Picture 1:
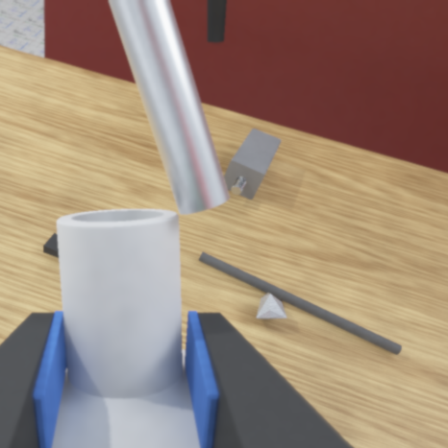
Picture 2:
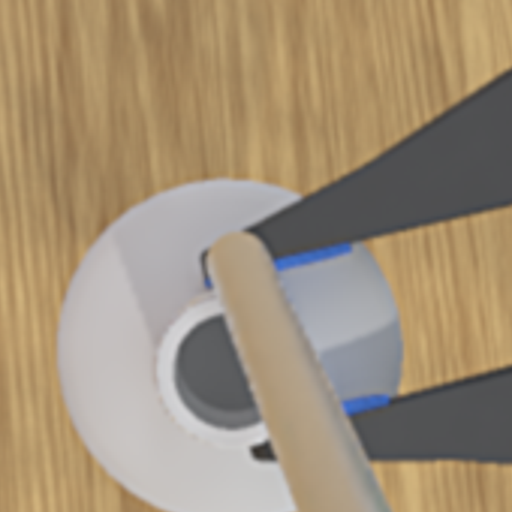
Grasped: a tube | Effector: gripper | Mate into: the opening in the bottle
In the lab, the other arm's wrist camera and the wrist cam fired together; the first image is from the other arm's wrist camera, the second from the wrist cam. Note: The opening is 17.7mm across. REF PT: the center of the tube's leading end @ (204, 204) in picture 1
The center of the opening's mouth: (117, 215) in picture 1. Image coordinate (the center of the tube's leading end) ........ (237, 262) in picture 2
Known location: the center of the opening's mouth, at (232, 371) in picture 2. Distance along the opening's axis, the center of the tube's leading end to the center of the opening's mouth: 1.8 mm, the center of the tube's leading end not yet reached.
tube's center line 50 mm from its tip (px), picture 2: (287, 378)
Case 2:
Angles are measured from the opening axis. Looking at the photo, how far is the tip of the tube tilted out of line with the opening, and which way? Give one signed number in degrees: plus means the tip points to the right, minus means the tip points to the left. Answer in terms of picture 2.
-6.6°
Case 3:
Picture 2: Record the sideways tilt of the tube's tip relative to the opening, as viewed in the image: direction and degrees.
Left, 6.6°
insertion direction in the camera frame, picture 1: [0.05, 0.99, 0.15]
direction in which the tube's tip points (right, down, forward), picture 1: [0.33, 0.92, 0.19]
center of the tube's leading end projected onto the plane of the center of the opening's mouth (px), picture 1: (204, 215)
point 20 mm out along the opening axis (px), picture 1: (112, 107)
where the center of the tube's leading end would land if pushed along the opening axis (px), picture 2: (237, 262)
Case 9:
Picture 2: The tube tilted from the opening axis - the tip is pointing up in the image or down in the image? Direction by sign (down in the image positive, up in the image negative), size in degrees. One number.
-15.7
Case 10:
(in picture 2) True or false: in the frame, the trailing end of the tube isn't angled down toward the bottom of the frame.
False
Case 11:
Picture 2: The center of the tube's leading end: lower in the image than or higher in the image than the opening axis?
higher
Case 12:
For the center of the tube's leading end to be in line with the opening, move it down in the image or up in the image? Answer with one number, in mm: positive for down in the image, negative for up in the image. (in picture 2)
+16
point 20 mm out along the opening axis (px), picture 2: (232, 382)
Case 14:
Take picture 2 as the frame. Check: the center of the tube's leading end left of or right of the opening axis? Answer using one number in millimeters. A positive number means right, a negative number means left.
+1
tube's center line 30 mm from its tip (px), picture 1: (150, 35)
